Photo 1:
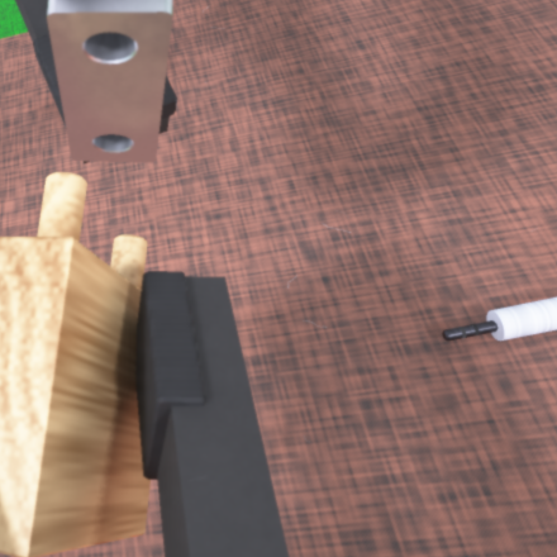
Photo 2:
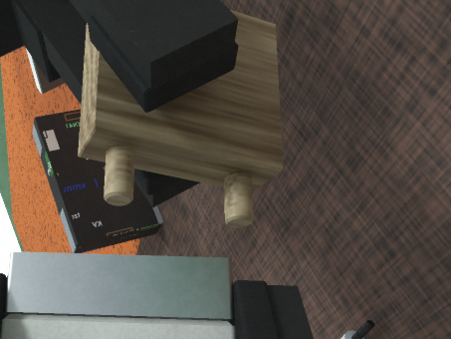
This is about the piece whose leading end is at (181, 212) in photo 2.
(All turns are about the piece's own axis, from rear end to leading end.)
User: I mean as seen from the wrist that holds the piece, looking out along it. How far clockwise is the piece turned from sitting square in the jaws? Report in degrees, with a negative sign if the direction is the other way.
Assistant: -25

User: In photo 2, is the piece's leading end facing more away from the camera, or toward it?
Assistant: toward
